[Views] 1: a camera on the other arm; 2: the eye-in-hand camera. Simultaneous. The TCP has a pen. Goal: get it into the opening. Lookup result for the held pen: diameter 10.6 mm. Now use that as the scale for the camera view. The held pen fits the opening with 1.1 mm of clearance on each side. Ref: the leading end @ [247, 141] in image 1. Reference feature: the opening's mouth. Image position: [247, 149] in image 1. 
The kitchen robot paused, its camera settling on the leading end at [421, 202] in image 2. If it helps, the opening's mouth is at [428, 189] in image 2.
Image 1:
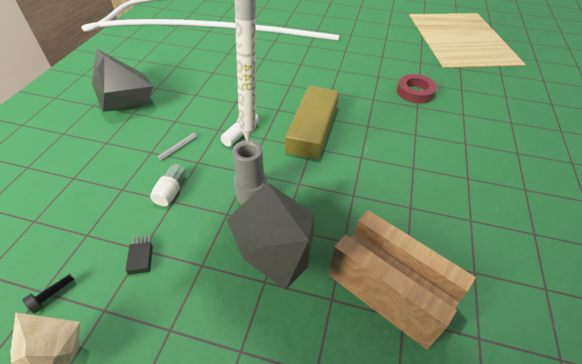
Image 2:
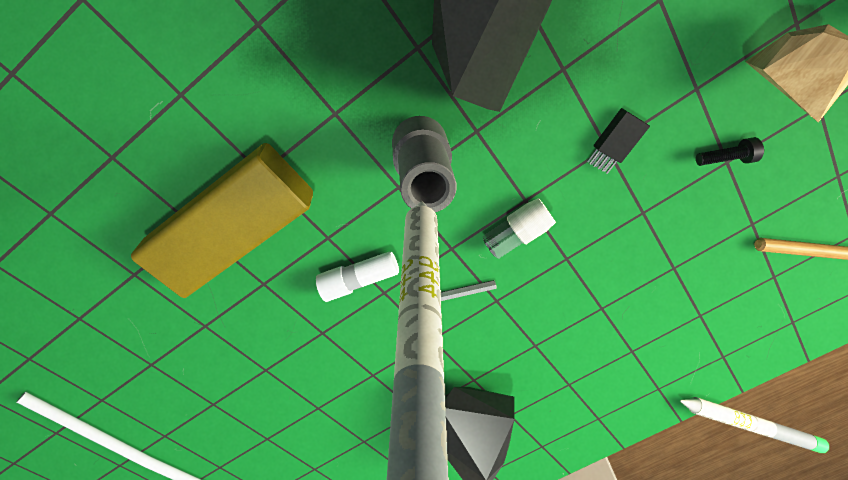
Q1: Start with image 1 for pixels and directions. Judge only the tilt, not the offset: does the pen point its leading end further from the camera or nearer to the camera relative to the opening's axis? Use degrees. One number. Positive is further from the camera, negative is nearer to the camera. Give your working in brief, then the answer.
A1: Leading end at [247, 141]
50 mm back along its center line: [246, 74]
If it were straight, that would be at [241, 76]
The difference has a component of 2.1 px further from the camera
At about 0.95 px/mm, that's 2.1 / 0.95 = 2.2 mm
Its back end leans asin(2.2 / 50) = 3° that way, so its leading end points nearer to the camera
Final answer: -3

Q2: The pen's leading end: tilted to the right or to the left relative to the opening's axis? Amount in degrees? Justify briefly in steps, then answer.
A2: Leading end at [247, 141]
50 mm back along its center line: [246, 74]
If it were straight, that would be at [241, 76]
The difference has a component of 5.8 px to the right
At about 1.75 px/mm, that's 5.8 / 1.75 = 3.3 mm
Its back end leans asin(3.3 / 50) = 4° that way, so its leading end points to the left
Final answer: 4° left

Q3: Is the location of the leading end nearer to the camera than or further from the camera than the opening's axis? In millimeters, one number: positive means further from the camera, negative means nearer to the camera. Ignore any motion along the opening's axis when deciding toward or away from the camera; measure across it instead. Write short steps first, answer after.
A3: Image 1: leading end at [247, 141], opening at [247, 149]
Image 2: leading end at [421, 202], opening at [428, 189]
Let g be the gap along the axis, d the offset away from image 1's camera, and s the offset to the right in image 1
s ≈ 0.8 mm
In image 1 it looks 5.4 mm out along the axis: 0.73 g + 0.68 d = 5.4
In image 2 it looks -3.4 mm across the axis (right is positive): -0.64 d - 0.76 s = -3.4
Solving: g = 3.3 mm, d = 4.4 mm
Final answer: 4.4

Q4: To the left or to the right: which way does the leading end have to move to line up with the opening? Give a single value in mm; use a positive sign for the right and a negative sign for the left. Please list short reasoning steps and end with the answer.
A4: Leading end at [247, 141], opening at [247, 149]
Gap along the axis ≈ 3.4 mm
Pushed straight in, it lands at [248, 145]
Its miss has a component of 1.2 px to the right
Scale that way ≈ 1.48 px/mm
Offset = 1.2 / 1.48 = 0.8 mm
Final answer: -0.8
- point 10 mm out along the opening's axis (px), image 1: [246, 138]
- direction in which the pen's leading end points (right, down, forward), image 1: [-0.07, 0.71, 0.70]
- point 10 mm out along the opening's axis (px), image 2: [431, 201]
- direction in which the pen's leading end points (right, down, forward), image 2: [0.00, -0.53, 0.85]
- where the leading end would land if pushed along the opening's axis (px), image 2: [420, 197]
